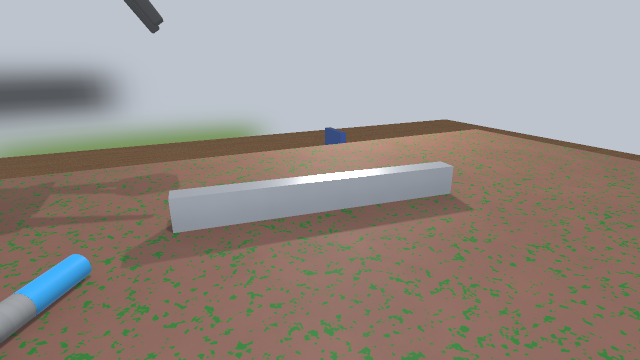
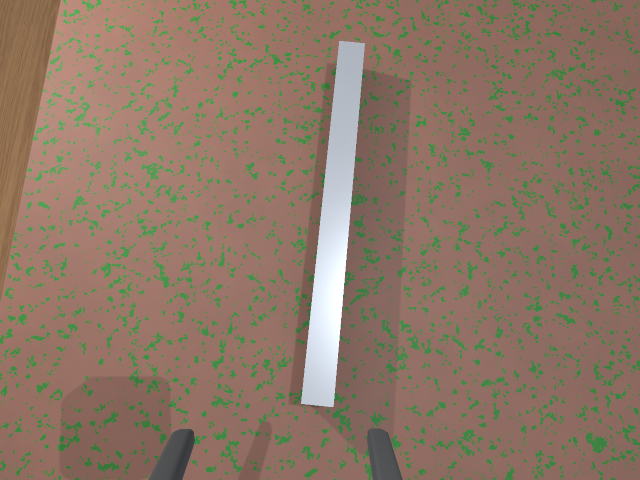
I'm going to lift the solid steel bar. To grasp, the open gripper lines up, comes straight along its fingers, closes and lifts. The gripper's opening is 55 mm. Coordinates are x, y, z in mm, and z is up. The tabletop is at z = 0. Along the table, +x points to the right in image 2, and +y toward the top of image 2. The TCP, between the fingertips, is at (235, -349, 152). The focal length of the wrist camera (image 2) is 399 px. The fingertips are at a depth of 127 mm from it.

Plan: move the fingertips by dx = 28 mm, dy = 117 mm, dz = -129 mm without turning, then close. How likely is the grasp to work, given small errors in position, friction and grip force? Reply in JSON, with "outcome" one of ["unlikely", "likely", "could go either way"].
{"outcome": "could go either way"}
